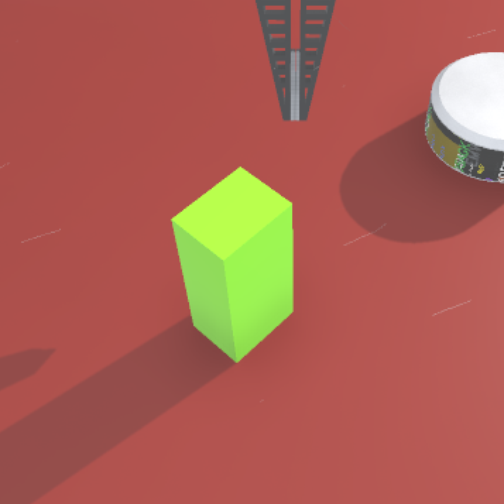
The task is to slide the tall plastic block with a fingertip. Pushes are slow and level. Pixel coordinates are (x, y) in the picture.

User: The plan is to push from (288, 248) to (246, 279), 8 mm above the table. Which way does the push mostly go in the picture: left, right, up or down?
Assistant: left

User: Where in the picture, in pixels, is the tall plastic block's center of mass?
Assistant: (238, 270)

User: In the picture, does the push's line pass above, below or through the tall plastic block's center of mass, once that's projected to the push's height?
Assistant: Above it

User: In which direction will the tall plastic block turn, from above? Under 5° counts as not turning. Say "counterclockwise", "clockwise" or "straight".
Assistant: counterclockwise
